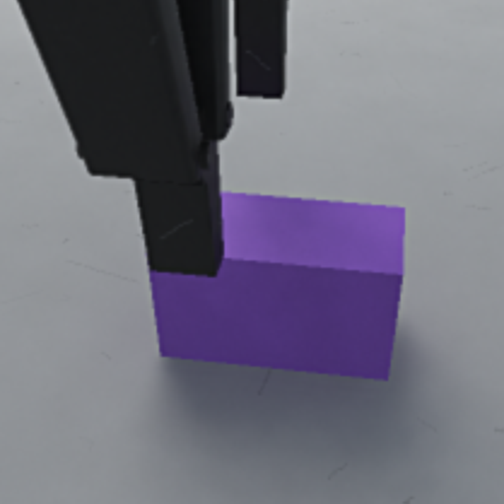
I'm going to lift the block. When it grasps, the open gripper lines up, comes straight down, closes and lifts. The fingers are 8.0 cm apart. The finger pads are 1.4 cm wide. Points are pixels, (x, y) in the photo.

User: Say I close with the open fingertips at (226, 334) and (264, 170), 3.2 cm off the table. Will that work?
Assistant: Yes
